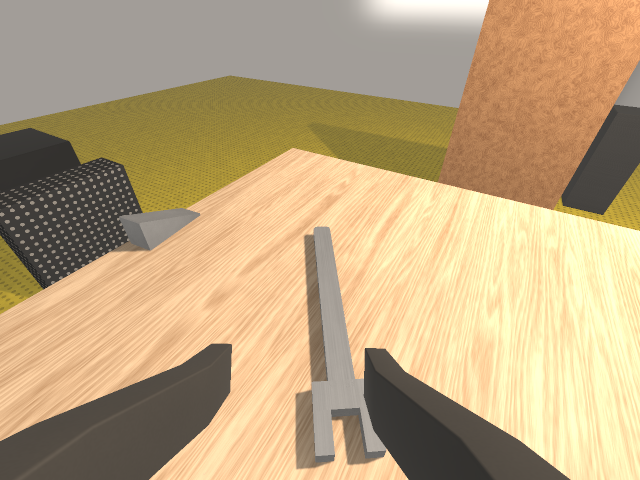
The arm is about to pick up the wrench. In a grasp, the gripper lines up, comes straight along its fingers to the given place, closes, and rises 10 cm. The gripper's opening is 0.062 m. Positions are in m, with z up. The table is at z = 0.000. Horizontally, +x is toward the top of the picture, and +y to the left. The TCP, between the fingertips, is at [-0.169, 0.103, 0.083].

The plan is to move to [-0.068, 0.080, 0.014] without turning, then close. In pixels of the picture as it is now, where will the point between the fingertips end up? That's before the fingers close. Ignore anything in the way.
[333, 300]

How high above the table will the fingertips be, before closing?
0.014 m

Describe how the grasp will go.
It's held firmly, and lifts cleanly.
